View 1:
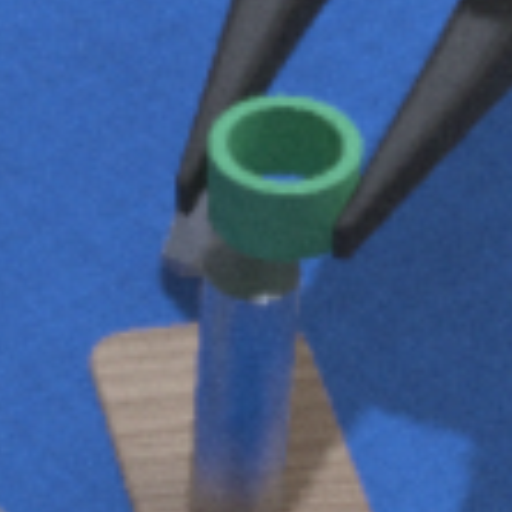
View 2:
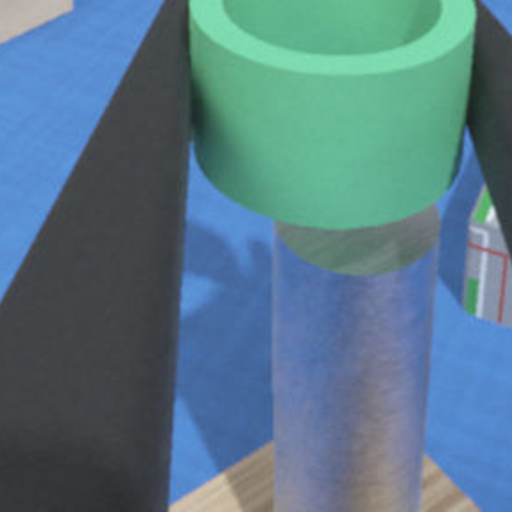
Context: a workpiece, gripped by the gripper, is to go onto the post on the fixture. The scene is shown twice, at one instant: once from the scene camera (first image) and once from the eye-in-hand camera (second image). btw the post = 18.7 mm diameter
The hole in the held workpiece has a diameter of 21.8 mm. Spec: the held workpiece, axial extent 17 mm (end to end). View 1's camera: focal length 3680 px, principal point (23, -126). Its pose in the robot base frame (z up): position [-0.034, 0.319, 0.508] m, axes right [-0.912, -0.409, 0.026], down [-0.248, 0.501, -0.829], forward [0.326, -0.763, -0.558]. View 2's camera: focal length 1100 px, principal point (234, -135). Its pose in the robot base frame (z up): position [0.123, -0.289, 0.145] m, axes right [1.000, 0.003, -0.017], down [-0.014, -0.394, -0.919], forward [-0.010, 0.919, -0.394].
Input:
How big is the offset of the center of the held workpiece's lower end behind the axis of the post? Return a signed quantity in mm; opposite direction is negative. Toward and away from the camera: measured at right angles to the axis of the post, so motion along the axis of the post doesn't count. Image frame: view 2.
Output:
-3.8
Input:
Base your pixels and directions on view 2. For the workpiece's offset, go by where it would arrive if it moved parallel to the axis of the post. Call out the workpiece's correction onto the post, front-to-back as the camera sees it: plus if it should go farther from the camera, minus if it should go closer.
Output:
+3.8 mm
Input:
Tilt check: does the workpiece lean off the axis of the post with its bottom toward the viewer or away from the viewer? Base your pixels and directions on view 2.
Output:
Toward
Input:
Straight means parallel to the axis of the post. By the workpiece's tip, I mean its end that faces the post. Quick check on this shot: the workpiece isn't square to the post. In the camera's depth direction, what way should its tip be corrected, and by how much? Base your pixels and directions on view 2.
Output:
Away from the camera, 2.4°
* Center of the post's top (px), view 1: (252, 269)
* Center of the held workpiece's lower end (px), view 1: (282, 212)
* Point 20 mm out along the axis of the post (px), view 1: (259, 186)
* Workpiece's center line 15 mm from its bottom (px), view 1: (285, 151)
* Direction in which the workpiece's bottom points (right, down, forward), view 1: [0.01, 0.81, 0.58]
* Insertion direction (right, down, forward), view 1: [-0.03, 0.83, 0.56]
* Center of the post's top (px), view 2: (355, 214)
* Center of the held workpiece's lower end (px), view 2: (326, 141)
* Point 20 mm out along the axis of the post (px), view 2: (360, 62)
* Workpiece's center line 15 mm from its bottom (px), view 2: (330, 14)
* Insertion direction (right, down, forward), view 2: [0.02, 0.92, 0.39]
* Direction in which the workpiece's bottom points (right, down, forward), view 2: [0.00, 0.93, 0.36]
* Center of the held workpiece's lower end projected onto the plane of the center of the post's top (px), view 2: (324, 236)
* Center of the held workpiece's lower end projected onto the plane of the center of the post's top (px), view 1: (277, 264)
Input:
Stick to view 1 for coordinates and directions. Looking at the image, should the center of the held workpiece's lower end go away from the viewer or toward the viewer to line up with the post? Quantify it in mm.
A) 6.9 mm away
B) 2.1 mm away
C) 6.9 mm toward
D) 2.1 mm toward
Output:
D
